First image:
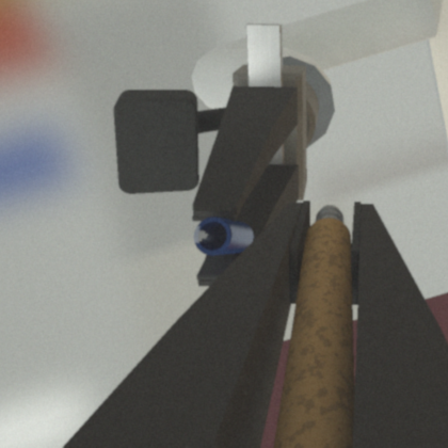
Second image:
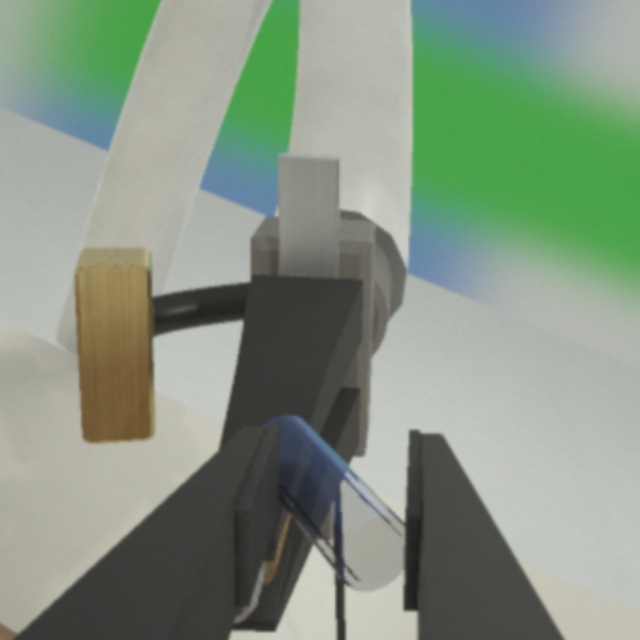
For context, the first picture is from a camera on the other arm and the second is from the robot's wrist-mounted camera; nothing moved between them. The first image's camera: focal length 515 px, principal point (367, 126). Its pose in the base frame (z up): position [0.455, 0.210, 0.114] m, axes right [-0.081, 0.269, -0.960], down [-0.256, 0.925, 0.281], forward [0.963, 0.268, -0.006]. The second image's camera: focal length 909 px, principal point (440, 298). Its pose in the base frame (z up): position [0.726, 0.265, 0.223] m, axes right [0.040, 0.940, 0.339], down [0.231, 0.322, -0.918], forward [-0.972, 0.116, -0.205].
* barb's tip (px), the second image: (232, 608)
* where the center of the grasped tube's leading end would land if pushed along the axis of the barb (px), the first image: (208, 243)
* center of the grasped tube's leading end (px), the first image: (212, 235)
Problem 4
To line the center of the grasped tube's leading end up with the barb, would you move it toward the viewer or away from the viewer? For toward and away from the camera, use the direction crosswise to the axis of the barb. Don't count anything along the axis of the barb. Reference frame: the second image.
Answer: away
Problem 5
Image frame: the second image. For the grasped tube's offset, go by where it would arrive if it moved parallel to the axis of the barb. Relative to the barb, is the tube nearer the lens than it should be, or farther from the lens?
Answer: Nearer
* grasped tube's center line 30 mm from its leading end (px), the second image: (360, 536)
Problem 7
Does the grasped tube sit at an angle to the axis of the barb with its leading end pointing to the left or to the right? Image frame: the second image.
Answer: left
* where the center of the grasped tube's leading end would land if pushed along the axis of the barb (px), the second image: (285, 433)
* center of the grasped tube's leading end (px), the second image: (281, 445)
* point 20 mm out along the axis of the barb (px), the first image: (331, 186)
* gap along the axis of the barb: 4.6 mm
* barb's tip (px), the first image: (330, 214)
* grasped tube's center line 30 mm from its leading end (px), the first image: (234, 236)
